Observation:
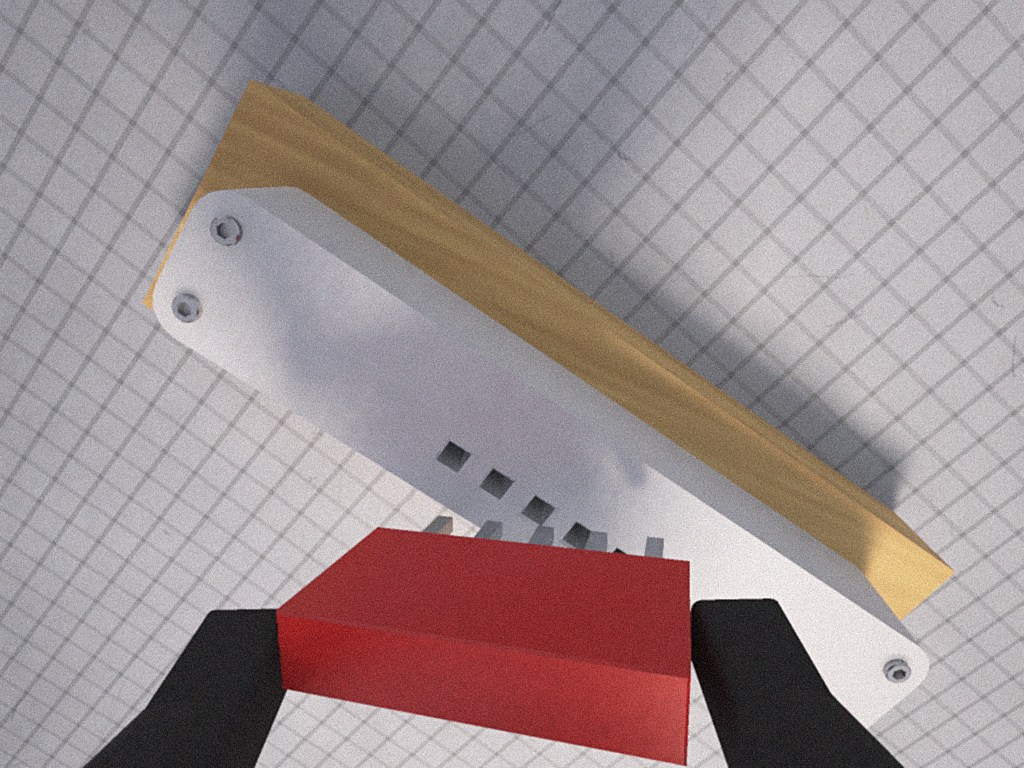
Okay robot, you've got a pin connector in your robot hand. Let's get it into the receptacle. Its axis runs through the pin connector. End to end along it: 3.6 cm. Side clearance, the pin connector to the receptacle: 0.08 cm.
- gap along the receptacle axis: 5.3 mm
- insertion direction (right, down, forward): [0.06, -0.32, 0.95]
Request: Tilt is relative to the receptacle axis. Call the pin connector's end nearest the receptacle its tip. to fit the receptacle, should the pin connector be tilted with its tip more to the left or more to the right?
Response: left
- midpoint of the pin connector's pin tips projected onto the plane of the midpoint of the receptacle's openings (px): x=546, y=515
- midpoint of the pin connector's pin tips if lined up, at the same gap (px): x=537, y=530
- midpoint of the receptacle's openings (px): x=538, y=512
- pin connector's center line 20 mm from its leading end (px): x=510, y=599
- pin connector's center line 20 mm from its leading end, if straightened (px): x=545, y=625
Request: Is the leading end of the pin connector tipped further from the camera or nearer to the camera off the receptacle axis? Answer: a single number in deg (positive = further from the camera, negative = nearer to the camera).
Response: 8.7
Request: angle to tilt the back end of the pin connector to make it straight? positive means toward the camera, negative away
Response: -8.7°
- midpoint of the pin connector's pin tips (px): x=545, y=533
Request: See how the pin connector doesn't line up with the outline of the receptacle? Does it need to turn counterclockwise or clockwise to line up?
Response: clockwise
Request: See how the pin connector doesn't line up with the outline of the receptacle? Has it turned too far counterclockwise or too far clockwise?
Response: counterclockwise
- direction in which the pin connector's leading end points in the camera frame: [0.26, -0.17, 0.95]
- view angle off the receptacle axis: 30.3°
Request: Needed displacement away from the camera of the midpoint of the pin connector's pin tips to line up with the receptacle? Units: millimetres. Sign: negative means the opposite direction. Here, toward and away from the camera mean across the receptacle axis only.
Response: -0.5
